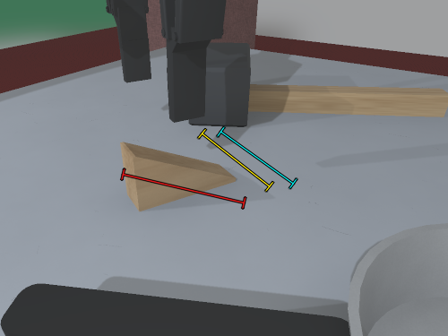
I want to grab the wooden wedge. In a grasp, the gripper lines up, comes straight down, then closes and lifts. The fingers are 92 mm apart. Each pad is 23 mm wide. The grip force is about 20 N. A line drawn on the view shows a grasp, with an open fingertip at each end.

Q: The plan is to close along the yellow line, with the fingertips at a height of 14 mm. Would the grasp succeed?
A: No
